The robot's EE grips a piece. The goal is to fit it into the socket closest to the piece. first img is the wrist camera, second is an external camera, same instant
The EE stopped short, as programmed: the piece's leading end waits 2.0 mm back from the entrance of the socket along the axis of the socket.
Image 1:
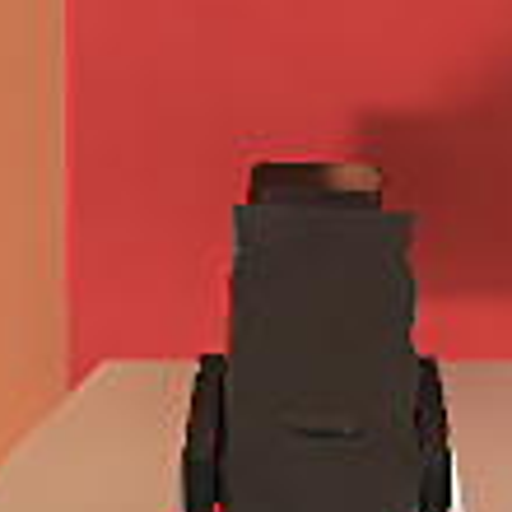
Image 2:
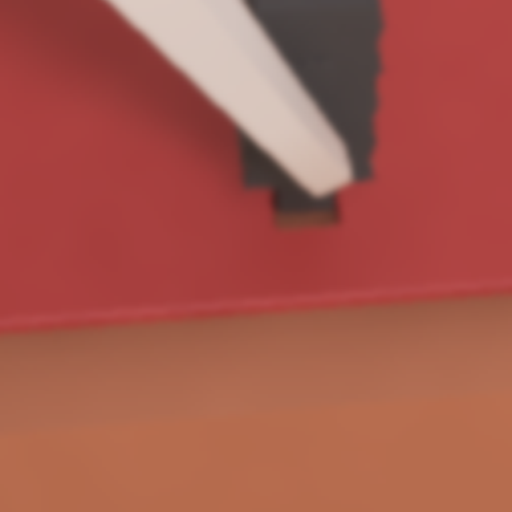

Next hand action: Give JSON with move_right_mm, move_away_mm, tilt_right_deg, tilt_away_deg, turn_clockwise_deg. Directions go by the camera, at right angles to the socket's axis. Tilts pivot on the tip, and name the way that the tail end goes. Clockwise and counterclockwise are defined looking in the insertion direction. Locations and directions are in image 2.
{"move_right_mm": 0.3, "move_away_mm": -0.1, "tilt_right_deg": 0, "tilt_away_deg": 1, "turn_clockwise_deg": 0}
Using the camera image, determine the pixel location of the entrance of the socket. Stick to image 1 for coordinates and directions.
(312, 213)
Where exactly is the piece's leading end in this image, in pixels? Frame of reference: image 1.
(315, 228)
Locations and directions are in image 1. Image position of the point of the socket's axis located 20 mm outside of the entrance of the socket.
(316, 413)
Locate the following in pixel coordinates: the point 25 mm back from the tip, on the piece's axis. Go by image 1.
(315, 489)
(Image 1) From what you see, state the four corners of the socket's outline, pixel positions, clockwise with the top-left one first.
(253, 163), (380, 168), (370, 261), (247, 256)
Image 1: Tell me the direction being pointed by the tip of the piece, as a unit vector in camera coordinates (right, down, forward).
[0.02, -0.67, 0.74]
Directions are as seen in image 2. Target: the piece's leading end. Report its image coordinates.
(303, 192)
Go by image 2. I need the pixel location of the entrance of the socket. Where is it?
(305, 203)
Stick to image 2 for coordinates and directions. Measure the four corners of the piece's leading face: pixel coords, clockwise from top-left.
(273, 174), (327, 171), (333, 210), (278, 214)
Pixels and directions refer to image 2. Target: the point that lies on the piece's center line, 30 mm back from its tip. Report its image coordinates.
(311, 39)
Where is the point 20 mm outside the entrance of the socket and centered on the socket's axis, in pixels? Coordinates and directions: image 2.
(310, 101)
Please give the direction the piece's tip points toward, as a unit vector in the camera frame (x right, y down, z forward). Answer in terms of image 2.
[-0.11, 0.82, 0.57]
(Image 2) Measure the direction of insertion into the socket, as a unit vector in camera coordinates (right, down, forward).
[-0.10, 0.82, 0.56]
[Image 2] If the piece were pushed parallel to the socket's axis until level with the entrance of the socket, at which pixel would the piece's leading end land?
(303, 202)
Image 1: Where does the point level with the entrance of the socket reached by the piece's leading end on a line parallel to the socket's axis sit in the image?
(314, 210)
